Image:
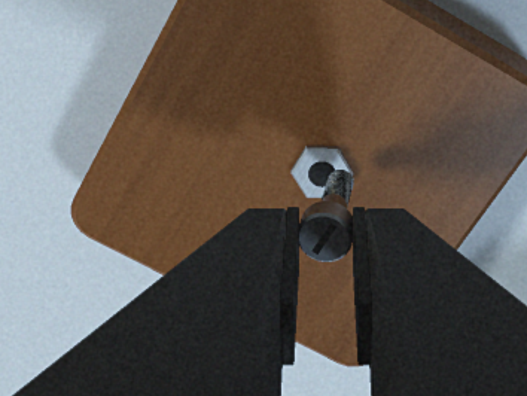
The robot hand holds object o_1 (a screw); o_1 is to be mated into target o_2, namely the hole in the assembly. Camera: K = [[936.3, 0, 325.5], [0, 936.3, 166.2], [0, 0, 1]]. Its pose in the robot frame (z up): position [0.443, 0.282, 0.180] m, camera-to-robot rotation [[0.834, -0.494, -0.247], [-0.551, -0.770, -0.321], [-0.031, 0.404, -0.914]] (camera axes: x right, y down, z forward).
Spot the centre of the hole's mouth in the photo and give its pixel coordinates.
(322, 174)
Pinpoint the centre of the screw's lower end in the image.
(340, 180)
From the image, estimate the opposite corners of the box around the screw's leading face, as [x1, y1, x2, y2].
[328, 169, 353, 191]
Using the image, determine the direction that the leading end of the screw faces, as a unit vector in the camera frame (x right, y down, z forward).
[0.14, -0.42, 0.90]
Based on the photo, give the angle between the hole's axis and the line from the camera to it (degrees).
24.4°
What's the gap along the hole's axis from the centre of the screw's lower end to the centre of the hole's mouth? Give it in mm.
5.9 mm
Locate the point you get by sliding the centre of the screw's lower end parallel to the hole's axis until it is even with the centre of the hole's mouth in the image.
(341, 167)
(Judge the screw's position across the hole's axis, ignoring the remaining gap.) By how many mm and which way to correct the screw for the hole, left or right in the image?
3.7 mm left
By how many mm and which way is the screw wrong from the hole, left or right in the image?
3.7 mm right
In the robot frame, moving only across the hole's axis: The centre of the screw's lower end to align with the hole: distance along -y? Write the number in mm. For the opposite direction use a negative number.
-0.9
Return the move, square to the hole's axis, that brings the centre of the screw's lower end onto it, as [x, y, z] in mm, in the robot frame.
[-4.0, 0.9, 0.0]
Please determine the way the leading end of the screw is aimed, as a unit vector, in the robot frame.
[0.10, -0.04, -0.99]
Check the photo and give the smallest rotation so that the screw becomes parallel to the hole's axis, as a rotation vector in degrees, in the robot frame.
[3, 6, 0]
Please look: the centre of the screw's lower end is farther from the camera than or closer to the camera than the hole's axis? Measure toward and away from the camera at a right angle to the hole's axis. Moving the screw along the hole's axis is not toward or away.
closer
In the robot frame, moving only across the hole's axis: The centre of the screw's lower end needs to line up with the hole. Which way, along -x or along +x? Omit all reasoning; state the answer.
-x
